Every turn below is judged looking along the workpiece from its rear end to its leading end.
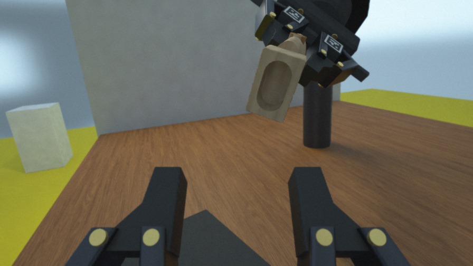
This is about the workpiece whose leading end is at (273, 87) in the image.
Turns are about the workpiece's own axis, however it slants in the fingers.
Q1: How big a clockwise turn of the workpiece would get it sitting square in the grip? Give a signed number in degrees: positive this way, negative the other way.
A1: -18.0

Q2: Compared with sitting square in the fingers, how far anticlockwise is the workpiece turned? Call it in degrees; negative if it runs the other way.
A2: -18.0
